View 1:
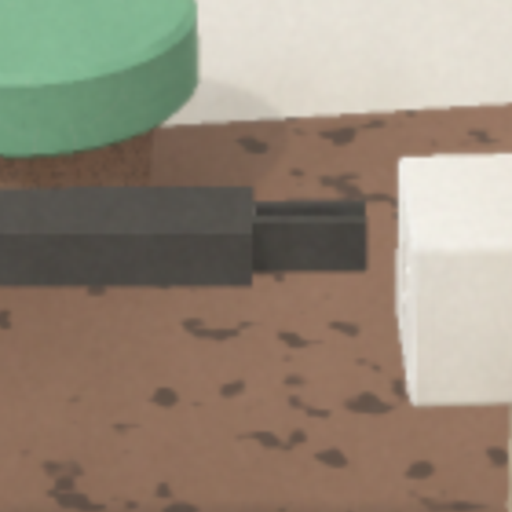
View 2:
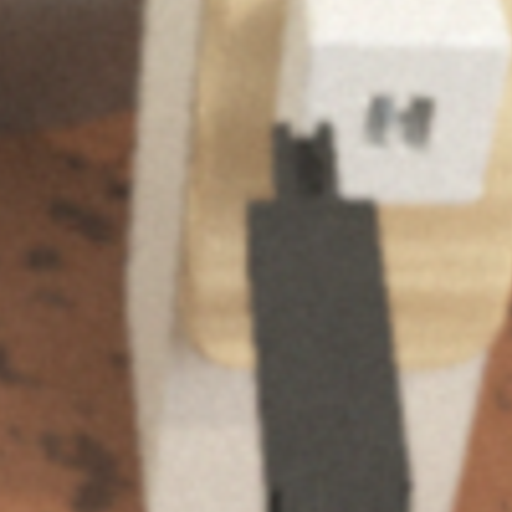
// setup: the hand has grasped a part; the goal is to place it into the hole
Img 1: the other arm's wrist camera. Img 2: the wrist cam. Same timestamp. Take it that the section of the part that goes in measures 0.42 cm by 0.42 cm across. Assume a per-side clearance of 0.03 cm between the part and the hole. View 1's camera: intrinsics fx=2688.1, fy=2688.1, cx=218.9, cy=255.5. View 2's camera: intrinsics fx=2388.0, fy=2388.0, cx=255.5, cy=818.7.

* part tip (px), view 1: [366, 236]
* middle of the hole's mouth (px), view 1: [404, 280]
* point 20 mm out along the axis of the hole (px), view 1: [131, 288]
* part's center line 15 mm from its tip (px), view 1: [167, 236]
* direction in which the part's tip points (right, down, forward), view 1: [1.00, 0.00, -0.04]
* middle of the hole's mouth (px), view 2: [397, 125]
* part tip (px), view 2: [301, 145]
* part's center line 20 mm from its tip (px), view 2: [321, 339]
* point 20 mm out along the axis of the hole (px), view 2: [438, 317]
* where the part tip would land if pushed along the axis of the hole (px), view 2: [298, 124]
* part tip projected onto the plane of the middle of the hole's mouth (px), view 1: [397, 235]
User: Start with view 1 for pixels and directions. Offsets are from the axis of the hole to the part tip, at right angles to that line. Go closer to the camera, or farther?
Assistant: Closer.
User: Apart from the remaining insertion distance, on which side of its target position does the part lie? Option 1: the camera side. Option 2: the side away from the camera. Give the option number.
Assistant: 2
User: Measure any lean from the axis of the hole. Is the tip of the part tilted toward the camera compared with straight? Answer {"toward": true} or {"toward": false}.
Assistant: {"toward": true}
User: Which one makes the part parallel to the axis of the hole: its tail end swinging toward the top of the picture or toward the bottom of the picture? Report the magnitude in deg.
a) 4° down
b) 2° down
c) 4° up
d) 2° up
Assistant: b
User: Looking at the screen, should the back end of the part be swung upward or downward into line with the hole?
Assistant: downward
